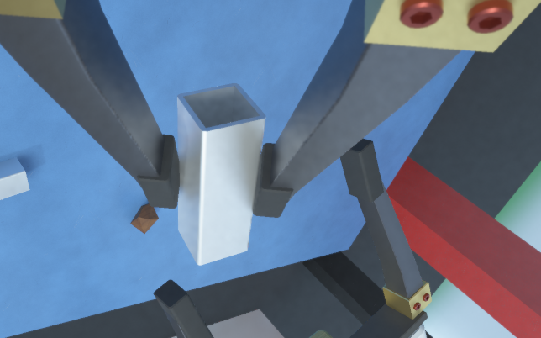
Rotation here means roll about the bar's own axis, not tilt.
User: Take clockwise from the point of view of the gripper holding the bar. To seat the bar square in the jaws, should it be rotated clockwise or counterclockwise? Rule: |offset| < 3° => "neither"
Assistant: Clockwise
